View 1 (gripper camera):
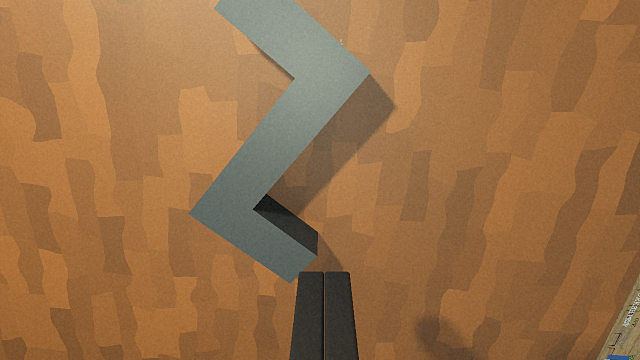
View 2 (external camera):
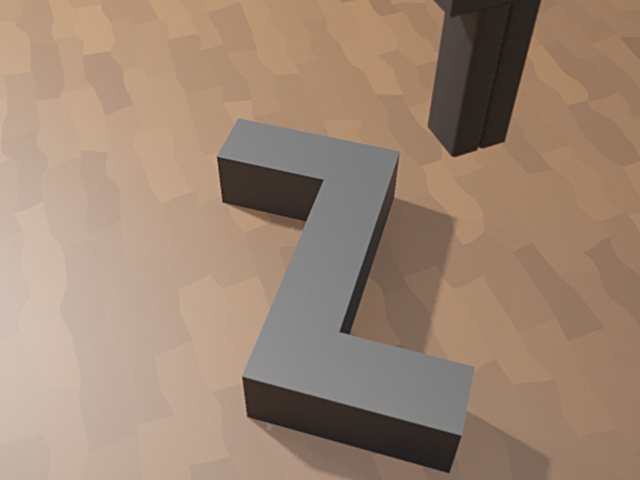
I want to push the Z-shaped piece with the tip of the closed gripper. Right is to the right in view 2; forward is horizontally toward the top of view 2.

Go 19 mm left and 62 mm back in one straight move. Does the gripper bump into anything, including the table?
No.
